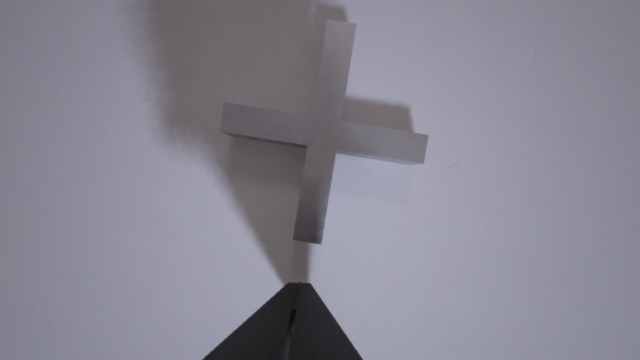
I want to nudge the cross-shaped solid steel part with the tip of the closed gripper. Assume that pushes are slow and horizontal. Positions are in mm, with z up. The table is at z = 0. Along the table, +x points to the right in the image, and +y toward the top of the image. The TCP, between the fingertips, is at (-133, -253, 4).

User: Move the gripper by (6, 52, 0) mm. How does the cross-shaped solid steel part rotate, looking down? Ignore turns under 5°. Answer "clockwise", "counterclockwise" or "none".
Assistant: none
